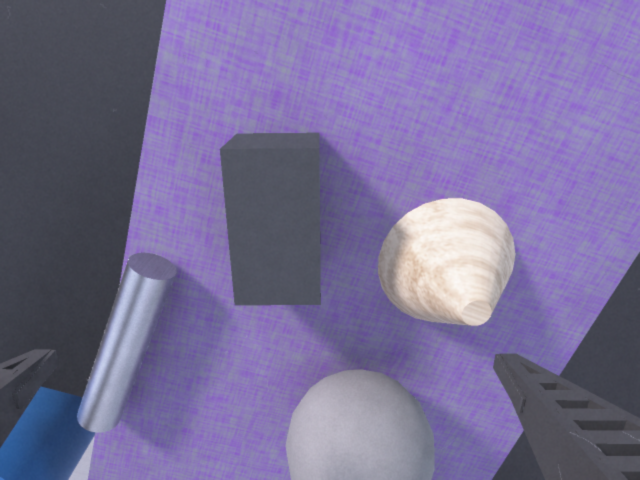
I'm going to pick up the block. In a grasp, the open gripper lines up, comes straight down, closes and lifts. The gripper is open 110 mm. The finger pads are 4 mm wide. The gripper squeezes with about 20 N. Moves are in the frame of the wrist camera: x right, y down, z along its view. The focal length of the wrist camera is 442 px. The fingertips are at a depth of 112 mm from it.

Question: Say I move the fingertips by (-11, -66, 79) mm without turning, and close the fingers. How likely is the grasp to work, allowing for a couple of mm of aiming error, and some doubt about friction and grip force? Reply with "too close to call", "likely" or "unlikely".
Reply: likely

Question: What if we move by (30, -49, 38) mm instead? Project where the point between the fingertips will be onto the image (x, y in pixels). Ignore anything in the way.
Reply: (374, 183)

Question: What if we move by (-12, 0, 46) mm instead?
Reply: (256, 324)

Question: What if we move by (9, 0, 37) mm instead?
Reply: (313, 329)

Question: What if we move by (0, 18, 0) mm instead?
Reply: (276, 428)
